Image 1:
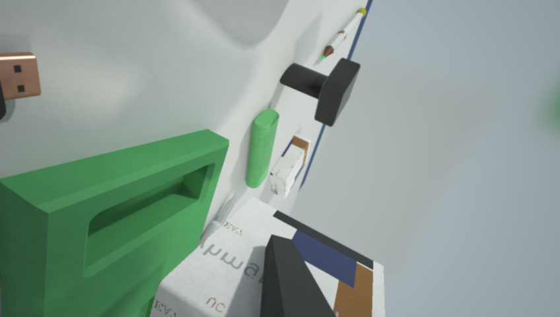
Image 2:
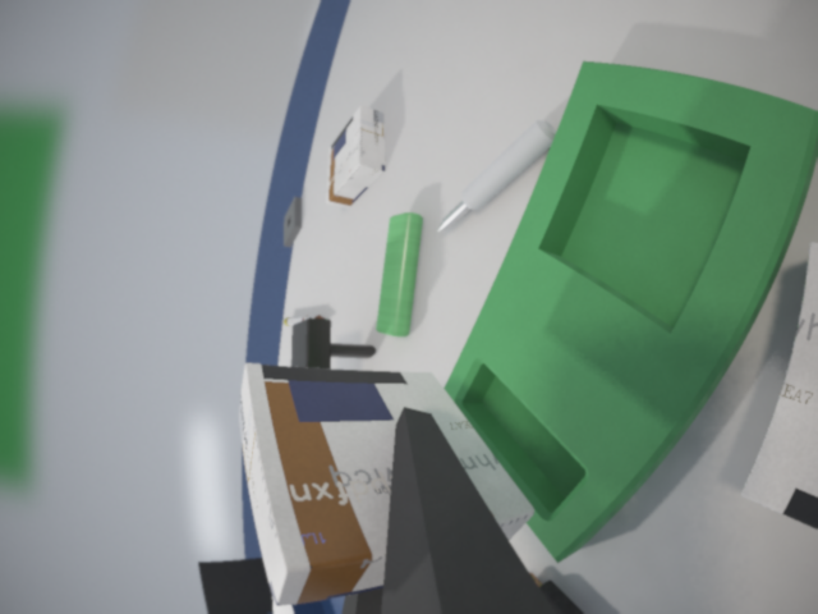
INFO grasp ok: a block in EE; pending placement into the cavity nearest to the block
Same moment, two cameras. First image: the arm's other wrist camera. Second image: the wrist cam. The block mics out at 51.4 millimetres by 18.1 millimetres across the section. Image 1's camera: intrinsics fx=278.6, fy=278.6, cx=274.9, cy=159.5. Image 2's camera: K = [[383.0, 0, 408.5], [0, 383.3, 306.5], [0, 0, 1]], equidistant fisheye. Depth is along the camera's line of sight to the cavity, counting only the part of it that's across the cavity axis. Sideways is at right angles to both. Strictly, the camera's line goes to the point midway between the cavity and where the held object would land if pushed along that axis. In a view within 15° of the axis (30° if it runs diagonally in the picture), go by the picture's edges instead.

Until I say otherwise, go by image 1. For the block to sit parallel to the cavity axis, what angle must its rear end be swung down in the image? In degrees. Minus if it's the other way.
1
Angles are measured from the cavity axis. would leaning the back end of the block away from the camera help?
no
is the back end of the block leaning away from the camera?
yes
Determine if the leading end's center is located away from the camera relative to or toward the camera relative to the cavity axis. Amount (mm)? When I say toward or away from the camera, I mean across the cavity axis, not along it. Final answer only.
Toward, 3 mm
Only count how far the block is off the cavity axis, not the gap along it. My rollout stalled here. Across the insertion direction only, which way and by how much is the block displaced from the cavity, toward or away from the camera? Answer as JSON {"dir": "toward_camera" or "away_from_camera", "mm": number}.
{"dir": "toward_camera", "mm": 3}
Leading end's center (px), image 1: (211, 249)
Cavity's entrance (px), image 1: (163, 208)
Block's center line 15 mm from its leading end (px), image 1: (252, 274)
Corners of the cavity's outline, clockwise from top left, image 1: (95, 219), (212, 166), (202, 202), (88, 273)
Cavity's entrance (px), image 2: (511, 435)
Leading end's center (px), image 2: (461, 456)
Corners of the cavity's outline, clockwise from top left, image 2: (478, 361), (584, 474), (547, 516), (456, 403)
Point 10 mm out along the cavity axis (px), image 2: (489, 439)
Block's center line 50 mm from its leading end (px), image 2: (265, 473)
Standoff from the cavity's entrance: 23 mm
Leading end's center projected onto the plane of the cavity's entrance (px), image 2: (520, 444)
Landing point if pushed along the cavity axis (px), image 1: (154, 213)
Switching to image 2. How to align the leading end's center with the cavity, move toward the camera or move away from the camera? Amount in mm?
Away, 3 mm
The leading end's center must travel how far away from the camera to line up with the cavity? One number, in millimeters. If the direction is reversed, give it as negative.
3
